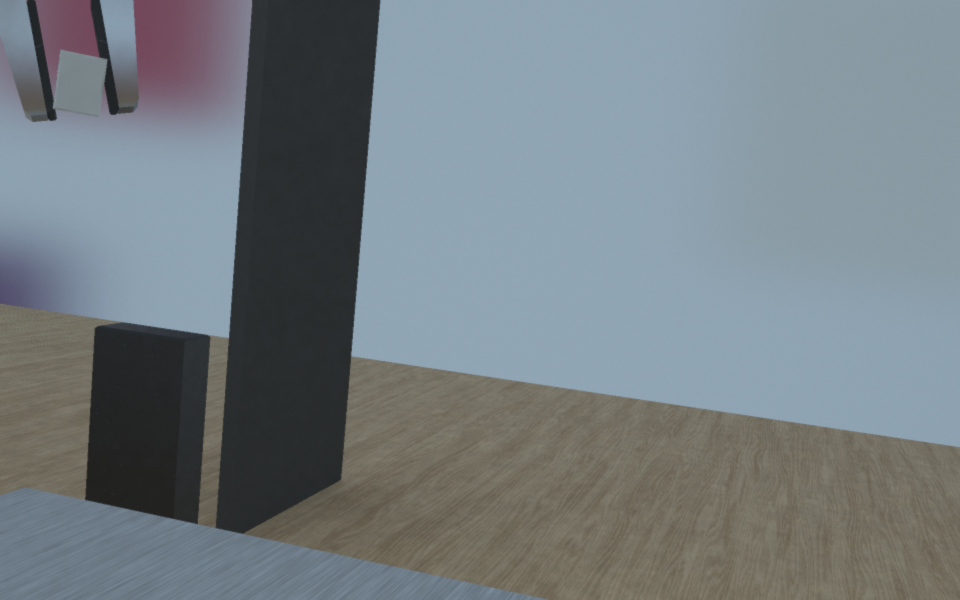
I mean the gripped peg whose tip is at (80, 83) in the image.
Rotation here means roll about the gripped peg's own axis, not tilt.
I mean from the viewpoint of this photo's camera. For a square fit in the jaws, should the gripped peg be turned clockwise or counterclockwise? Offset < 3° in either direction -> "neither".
counterclockwise

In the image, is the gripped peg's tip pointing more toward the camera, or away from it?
toward

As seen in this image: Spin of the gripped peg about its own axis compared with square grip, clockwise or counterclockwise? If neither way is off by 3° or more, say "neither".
clockwise
